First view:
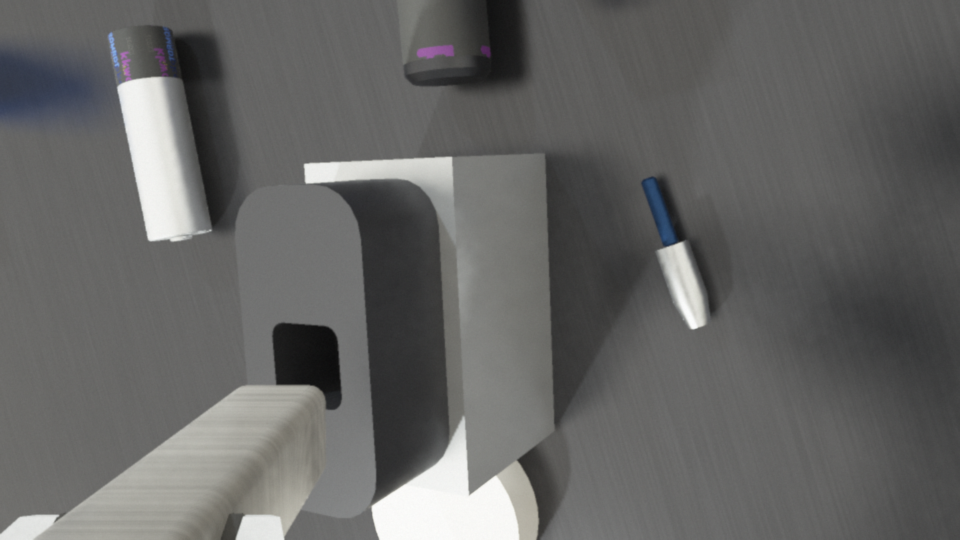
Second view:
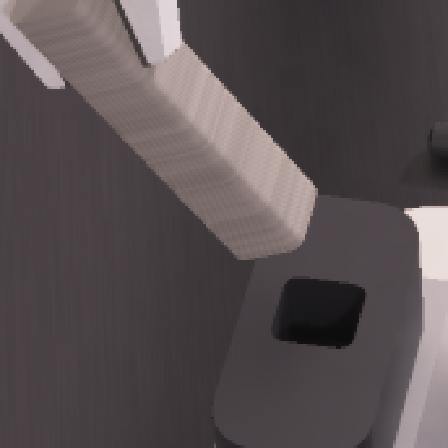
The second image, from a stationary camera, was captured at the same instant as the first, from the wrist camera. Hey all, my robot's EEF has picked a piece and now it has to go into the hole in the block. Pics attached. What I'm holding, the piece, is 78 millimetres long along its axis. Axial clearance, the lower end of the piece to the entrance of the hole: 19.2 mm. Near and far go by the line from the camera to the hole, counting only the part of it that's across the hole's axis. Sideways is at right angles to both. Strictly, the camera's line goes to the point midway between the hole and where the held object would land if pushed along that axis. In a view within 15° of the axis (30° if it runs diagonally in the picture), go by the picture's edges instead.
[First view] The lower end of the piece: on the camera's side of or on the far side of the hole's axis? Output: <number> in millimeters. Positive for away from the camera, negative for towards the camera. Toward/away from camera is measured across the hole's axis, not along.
-6.1

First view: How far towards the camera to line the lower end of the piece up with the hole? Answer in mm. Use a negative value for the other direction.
-6.1

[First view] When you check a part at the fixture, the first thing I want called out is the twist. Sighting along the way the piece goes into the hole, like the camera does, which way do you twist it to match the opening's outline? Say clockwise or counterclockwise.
counterclockwise

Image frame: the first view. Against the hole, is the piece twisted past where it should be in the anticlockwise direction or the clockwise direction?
clockwise

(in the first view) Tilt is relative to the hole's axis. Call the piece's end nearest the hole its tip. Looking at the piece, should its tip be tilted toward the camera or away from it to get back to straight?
toward

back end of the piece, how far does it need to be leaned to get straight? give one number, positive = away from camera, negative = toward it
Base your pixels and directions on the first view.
+29°

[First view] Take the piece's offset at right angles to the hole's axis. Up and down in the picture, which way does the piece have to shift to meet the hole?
Up

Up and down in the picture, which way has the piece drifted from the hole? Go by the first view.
Down
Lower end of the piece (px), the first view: [278, 432]
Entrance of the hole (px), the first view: [306, 365]
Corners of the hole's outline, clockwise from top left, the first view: [271, 321], [337, 326], [343, 411], [277, 402]
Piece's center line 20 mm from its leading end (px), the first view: [248, 465]
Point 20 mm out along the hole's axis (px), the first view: [235, 391]
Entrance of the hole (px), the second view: [318, 312]
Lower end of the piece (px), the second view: [276, 222]
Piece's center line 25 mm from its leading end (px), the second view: [209, 150]
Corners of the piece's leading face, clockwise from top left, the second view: [252, 197], [319, 182], [301, 249], [233, 262]
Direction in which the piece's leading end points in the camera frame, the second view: [0.47, 0.57, 0.67]
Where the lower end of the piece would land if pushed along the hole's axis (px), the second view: [282, 281]
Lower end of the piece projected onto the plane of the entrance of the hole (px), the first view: [344, 402]
